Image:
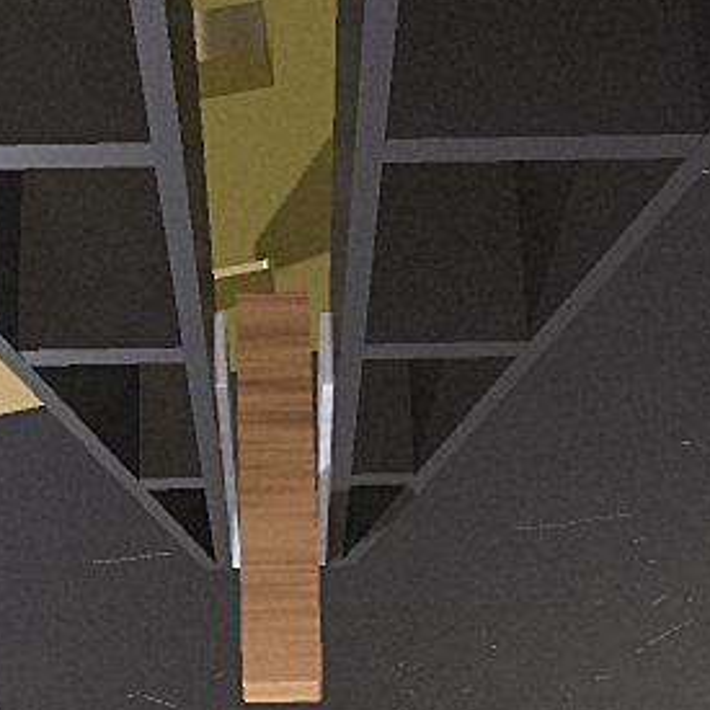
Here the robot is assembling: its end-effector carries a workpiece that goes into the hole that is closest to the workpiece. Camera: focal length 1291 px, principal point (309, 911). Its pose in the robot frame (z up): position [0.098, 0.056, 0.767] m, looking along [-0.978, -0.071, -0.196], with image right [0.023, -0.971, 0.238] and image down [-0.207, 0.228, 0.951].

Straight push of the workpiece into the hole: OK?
No. Tilt the workpiece's rear end 11.7 degrees to the right and 3.6 degrees further from the camera, pivoting on its tip. Shift the workpiece 3.7 mm to the left and 0.5 mm nearer to the camera. Then slide it straight in.
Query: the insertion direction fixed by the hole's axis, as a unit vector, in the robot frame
[0.00, 0.00, -1.00]
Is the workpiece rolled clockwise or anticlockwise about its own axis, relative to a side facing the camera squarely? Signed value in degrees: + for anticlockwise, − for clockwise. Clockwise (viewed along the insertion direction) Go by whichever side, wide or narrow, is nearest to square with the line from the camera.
0.0
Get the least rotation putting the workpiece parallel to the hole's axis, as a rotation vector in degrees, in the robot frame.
[12, -2, 0]
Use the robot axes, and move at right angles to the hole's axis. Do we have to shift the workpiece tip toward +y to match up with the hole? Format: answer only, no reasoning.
Yes
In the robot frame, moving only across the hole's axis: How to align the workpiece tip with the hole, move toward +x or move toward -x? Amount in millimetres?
0.1 mm -x
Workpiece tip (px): (272, 307)
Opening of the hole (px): (235, 287)
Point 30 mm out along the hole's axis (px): (293, 508)
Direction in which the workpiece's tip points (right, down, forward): [-0.03, -0.97, 0.23]
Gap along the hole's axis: 3.8 mm
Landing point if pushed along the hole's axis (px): (265, 280)
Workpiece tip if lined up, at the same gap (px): (242, 314)
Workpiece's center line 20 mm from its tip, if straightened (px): (312, 454)
